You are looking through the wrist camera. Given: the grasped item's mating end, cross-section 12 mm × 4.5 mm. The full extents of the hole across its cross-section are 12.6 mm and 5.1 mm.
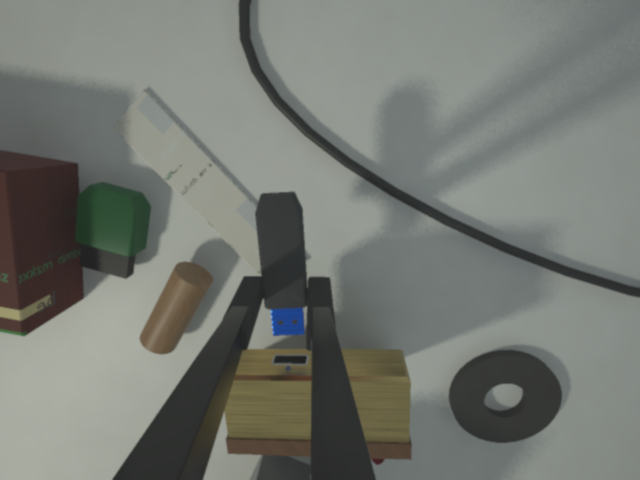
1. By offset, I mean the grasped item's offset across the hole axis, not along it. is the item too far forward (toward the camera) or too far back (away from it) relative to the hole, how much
too far back, 3.5 mm
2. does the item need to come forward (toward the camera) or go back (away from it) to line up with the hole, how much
forward, 3.5 mm
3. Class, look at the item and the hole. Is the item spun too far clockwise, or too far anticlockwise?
anticlockwise
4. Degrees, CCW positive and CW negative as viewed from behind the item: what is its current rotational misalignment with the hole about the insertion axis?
5°
